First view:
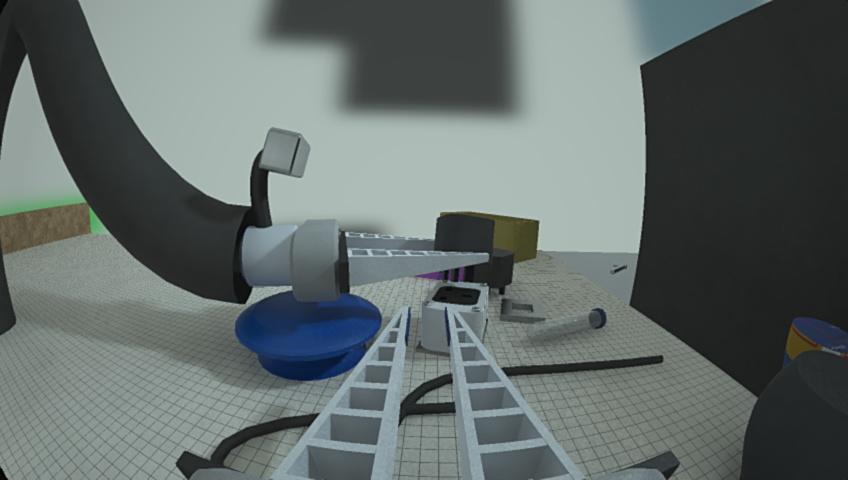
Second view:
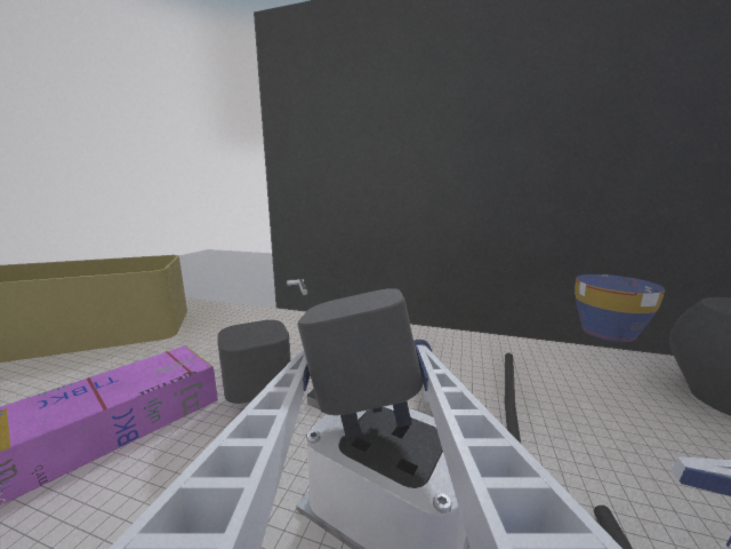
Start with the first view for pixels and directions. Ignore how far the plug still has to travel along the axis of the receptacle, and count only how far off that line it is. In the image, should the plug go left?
Yes
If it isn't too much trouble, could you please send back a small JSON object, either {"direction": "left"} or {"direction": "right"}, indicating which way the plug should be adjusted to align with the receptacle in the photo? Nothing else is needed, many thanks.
{"direction": "left"}
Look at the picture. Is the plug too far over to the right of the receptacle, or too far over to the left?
right
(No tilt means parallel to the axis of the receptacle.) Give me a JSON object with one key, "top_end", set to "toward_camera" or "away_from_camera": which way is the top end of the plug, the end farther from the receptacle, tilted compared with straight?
{"top_end": "away_from_camera"}
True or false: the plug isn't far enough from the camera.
False
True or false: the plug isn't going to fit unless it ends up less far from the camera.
True
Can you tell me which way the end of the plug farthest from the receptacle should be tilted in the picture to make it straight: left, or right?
Left
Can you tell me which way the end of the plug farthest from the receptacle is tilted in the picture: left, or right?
Right
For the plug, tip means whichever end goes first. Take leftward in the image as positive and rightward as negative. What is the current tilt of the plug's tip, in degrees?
2°
